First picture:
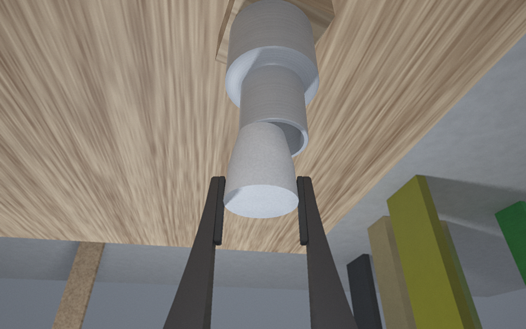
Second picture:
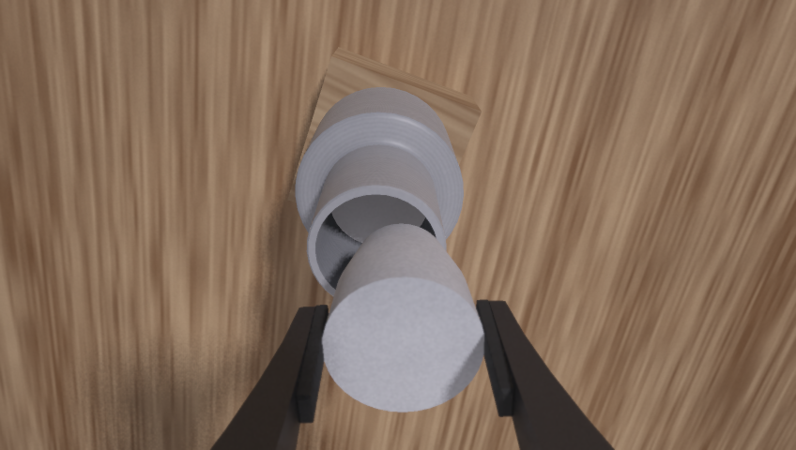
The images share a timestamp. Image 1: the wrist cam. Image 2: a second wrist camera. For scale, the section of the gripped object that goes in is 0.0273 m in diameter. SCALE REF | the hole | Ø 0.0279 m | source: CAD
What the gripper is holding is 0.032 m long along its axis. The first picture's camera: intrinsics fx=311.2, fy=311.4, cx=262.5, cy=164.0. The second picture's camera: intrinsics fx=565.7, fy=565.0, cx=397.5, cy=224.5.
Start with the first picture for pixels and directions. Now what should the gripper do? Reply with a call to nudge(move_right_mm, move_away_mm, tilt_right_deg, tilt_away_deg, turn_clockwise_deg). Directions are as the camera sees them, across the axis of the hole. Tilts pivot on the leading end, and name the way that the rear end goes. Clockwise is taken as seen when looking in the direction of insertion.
nudge(5.3, 3.6, 0, 0, 0)
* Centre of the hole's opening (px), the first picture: [273, 142]
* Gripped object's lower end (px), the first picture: [261, 137]
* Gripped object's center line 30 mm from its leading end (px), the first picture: [261, 198]
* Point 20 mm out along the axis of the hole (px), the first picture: [274, 180]
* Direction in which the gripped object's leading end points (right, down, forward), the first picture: [0.00, -0.84, 0.54]
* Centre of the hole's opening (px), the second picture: [376, 251]
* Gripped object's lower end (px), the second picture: [400, 265]
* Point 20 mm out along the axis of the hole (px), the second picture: [374, 297]
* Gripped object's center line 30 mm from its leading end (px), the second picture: [403, 342]
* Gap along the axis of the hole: 0.1 mm
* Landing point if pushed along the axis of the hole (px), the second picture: [400, 264]
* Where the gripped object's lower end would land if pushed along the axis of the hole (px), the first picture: [261, 137]
